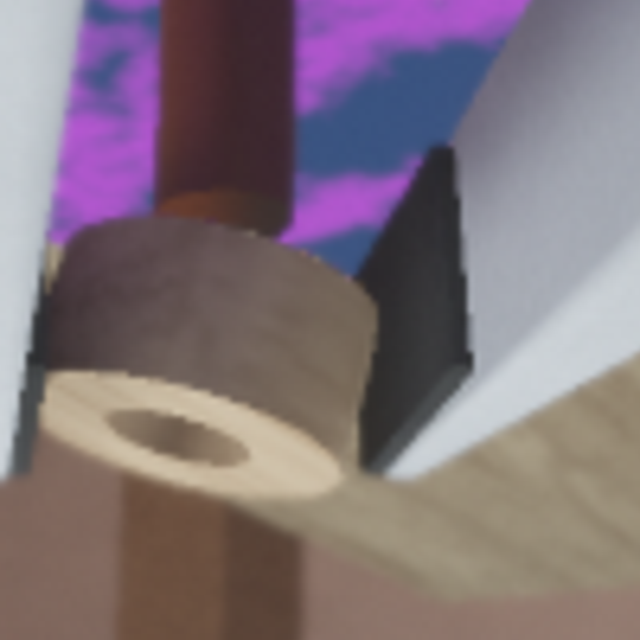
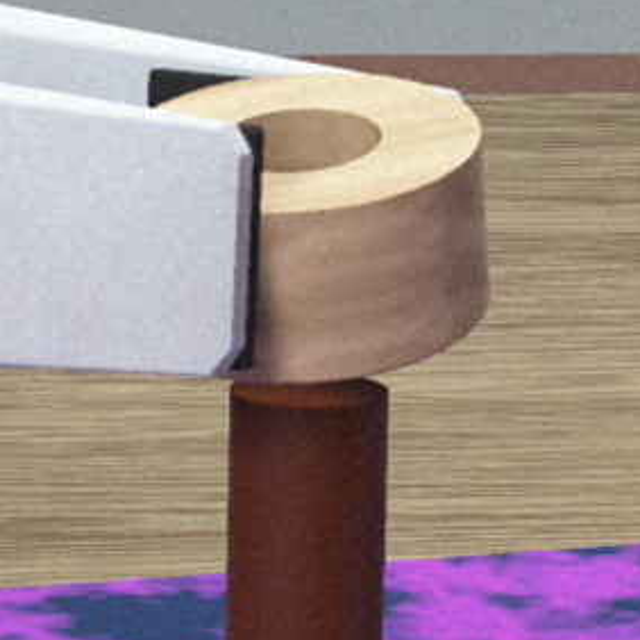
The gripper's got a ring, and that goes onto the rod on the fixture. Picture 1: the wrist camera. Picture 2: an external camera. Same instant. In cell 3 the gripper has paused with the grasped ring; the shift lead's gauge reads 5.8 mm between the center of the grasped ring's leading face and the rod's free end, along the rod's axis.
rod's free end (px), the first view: [222, 220]
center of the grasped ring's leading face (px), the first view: [219, 287]
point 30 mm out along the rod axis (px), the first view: [212, 585]
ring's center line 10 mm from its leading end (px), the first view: [186, 403]
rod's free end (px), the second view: [309, 388]
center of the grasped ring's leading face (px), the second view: [309, 308]
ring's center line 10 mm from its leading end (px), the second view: [300, 178]
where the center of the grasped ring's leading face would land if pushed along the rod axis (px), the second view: [307, 389]
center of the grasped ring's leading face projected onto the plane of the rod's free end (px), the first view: [221, 219]
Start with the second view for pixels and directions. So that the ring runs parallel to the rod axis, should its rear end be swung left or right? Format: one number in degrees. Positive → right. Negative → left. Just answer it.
+4.8
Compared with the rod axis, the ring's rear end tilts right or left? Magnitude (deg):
left, 4.8°
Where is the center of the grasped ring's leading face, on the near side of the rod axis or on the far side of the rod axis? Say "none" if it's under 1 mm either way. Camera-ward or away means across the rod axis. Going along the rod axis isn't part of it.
none
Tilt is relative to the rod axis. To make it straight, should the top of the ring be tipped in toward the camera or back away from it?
It should be tipped 12.2 degrees back away from the camera.
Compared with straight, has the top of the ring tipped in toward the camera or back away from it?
It has tipped 12.2 degrees in toward the camera.
